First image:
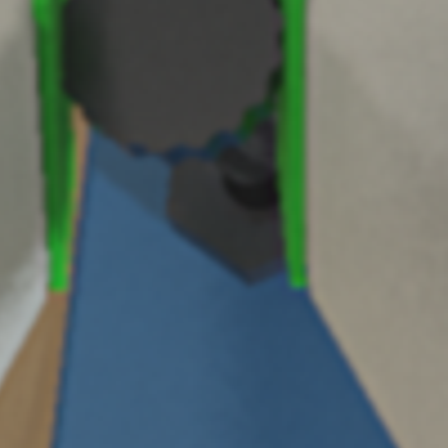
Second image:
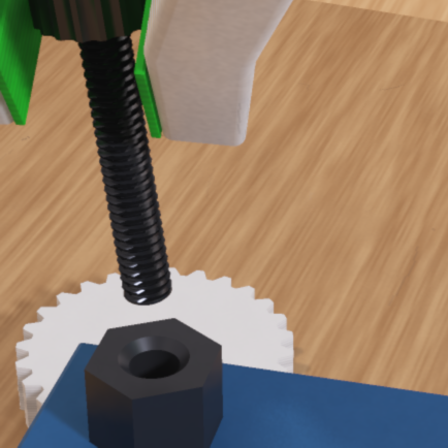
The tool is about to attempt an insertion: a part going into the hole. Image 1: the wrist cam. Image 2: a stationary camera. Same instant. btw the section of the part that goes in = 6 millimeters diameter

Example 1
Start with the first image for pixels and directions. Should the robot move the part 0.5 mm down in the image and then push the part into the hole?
No. Swing the part's top 6° right, pivoting on its bottom. Then make that move, and slide it straight in.

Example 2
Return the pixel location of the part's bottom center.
(250,147)

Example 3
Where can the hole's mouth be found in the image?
(257,172)

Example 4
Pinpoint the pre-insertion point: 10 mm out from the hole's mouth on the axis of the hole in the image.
(256,152)

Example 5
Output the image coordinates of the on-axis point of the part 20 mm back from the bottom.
(215,101)

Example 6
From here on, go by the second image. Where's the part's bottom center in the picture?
(148,292)

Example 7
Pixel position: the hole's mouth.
(154,357)

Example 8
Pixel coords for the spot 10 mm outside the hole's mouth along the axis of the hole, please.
(151,289)

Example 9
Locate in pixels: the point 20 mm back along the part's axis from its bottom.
(123,147)

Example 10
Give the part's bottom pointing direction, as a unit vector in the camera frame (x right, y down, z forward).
[0.05, 0.86, 0.51]

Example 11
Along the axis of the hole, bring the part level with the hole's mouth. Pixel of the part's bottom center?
(151,354)

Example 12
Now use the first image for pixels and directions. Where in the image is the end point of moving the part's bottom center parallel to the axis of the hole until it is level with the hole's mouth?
(251,165)

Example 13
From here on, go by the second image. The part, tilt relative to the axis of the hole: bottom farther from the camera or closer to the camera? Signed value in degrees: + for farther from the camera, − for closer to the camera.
-1

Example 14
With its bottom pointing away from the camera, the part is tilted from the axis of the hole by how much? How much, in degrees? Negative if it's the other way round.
-1
